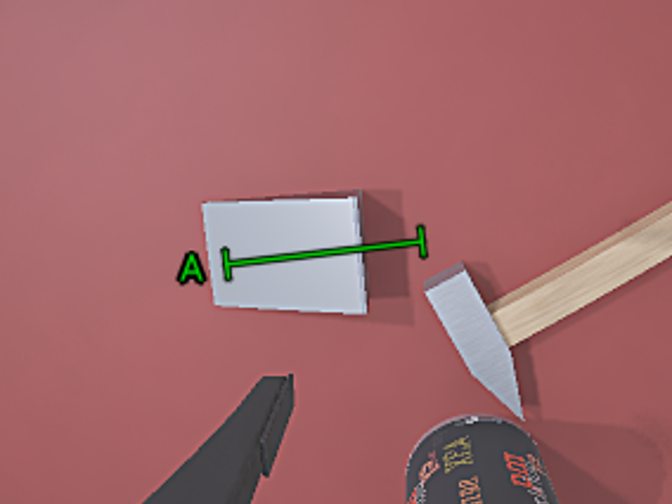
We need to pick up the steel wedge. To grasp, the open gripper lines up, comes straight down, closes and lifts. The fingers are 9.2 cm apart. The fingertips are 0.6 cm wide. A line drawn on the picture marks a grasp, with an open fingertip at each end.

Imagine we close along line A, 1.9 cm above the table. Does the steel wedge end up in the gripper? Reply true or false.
false
